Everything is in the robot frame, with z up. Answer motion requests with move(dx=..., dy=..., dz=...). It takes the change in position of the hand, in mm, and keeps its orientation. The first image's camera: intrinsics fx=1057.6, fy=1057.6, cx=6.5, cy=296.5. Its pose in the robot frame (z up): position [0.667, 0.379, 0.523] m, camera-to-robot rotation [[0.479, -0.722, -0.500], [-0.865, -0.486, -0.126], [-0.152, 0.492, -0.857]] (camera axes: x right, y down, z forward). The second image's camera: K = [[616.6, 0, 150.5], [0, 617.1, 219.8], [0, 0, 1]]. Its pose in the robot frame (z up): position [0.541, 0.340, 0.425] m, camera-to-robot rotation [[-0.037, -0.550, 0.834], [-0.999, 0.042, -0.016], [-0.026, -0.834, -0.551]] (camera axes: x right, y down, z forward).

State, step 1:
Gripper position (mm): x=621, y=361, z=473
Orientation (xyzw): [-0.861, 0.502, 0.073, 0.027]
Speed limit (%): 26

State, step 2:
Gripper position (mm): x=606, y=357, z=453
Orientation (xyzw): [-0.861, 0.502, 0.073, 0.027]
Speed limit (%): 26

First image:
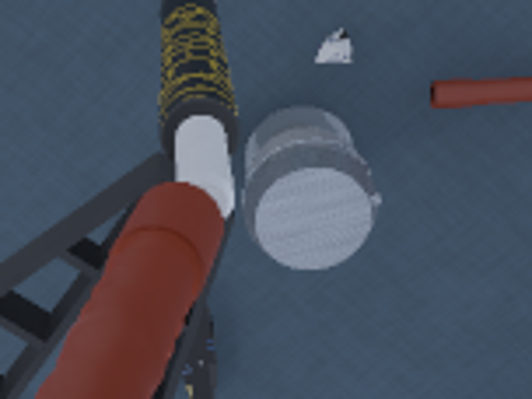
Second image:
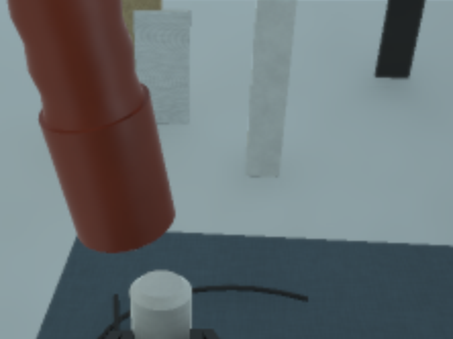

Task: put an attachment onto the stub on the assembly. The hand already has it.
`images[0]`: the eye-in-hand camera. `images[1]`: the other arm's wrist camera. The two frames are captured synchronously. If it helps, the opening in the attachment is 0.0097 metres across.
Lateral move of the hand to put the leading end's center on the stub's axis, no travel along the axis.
move(dx=1, dy=-4, dz=0)
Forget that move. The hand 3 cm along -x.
move(dx=-30, dy=0, dz=0)
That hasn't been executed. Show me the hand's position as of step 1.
x=621, y=361, z=473
